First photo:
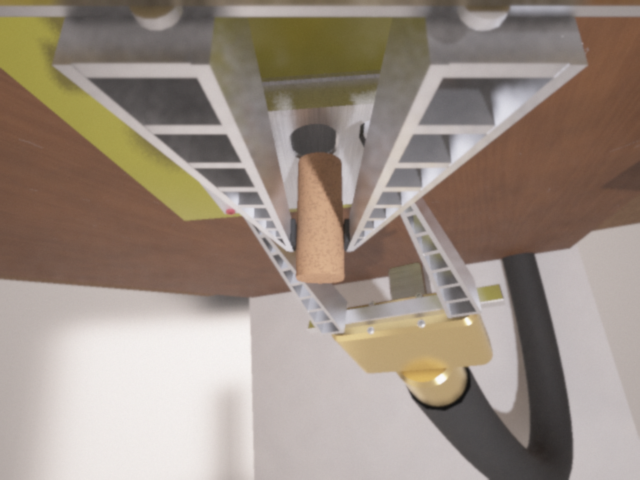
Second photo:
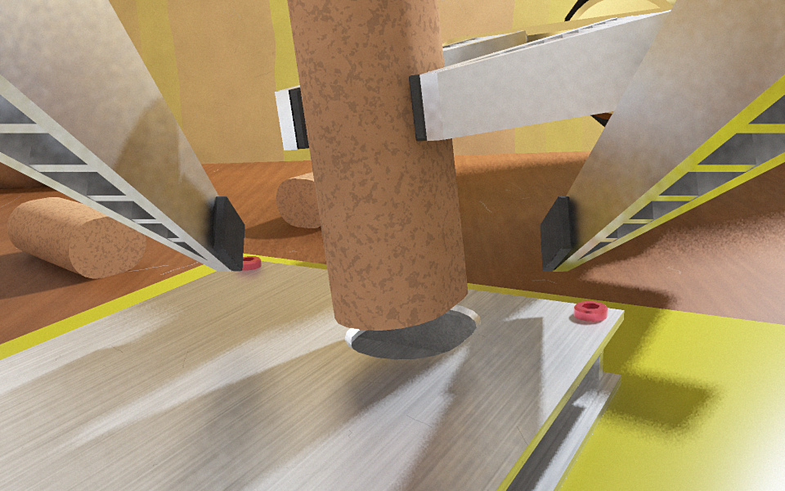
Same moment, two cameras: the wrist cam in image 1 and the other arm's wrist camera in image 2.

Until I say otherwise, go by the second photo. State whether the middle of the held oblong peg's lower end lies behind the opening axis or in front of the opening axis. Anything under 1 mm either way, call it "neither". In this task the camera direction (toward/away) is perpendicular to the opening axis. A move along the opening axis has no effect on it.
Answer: In front
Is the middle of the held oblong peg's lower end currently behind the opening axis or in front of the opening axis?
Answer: In front
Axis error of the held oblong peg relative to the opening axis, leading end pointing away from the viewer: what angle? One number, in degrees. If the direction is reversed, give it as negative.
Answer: -2
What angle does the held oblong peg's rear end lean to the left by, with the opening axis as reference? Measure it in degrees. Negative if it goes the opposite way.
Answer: 5
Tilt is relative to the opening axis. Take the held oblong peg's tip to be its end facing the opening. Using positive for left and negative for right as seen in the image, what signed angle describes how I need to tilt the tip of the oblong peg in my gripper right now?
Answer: 5°
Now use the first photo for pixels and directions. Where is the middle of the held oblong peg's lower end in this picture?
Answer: (319, 167)
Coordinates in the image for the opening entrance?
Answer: (313, 143)
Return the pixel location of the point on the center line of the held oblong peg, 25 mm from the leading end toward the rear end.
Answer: (319, 214)
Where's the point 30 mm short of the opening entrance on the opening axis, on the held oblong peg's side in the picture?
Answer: (319, 201)
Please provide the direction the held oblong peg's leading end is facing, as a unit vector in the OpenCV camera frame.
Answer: [0.00, -0.96, 0.27]
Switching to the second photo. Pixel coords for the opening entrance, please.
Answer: (414, 327)
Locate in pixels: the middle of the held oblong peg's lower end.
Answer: (402, 302)
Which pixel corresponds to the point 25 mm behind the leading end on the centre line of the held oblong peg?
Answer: (386, 171)
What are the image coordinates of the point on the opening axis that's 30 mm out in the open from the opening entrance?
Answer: (408, 181)
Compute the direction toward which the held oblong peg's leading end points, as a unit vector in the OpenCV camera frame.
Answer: [0.12, 0.96, 0.23]
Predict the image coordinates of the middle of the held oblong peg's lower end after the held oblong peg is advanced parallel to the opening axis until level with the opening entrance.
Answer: (404, 344)
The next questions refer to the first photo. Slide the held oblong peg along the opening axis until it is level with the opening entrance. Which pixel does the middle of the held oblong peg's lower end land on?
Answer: (318, 152)
